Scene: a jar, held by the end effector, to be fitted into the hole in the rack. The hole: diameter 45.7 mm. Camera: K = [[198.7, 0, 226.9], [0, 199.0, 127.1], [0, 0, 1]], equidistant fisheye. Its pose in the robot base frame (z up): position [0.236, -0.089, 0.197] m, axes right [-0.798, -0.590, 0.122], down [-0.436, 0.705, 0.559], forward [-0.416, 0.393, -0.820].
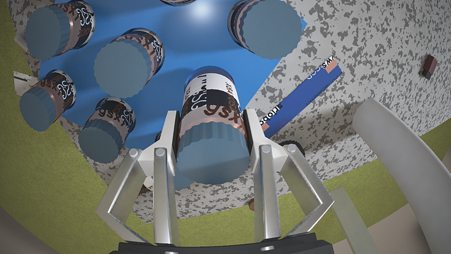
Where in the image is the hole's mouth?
[209, 90]
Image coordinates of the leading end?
[210, 90]
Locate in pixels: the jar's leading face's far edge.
[212, 108]
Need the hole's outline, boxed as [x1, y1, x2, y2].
[184, 65, 235, 112]
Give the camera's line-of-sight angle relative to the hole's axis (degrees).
23.5°
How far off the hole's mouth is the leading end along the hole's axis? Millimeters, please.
12.6 mm
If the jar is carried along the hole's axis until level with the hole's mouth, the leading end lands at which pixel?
[209, 85]
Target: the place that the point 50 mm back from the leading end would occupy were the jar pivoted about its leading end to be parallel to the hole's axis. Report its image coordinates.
[214, 124]
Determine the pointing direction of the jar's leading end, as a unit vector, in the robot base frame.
[0.04, -0.11, -0.99]
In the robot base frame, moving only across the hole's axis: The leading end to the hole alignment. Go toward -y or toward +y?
+y
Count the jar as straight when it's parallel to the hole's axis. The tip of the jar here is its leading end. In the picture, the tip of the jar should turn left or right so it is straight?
left
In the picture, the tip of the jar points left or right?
right
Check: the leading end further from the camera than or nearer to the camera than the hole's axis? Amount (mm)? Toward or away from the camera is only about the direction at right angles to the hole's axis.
nearer, 5.0 mm
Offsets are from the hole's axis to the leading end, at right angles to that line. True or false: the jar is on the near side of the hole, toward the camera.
True
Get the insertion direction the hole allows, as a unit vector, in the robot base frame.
[0.00, 0.00, -1.00]
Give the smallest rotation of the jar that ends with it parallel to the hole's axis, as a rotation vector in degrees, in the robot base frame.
[6, 2, 0]
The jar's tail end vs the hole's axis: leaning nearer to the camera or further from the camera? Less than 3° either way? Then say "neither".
further
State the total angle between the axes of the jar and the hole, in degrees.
6.6°
